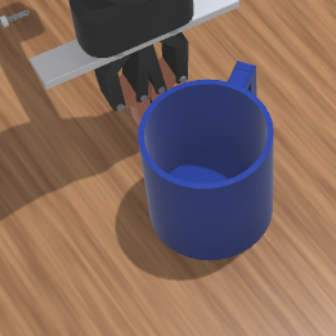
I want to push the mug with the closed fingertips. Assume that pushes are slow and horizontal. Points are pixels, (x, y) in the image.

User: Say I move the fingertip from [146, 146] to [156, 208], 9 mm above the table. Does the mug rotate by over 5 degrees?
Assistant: Yes.
